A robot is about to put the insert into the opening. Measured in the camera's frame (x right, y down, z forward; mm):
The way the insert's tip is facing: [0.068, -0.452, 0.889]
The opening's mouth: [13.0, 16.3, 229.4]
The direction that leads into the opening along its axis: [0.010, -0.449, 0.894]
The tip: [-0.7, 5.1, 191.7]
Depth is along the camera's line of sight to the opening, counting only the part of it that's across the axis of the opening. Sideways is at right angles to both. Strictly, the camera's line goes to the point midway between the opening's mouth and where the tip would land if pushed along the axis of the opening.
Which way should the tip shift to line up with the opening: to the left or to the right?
right

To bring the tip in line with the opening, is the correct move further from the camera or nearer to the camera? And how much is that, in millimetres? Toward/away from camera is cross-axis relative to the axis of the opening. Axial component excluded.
27.5 mm further

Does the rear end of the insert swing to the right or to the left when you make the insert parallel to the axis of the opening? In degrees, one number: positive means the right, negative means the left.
3.3
